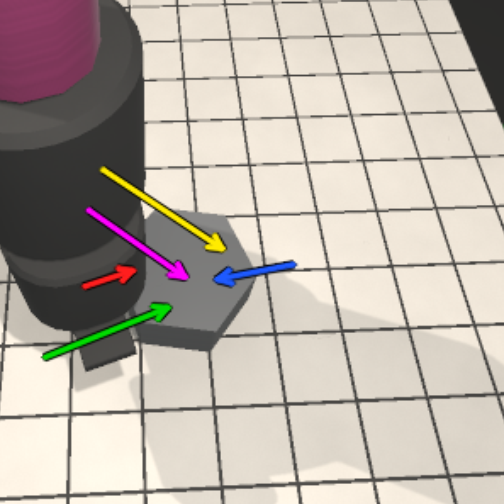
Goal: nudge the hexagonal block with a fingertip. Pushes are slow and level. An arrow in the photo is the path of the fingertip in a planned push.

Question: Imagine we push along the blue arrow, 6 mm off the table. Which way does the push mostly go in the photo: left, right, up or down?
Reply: left

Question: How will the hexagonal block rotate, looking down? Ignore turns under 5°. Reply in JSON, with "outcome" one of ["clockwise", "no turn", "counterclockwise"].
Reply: {"outcome": "no turn"}
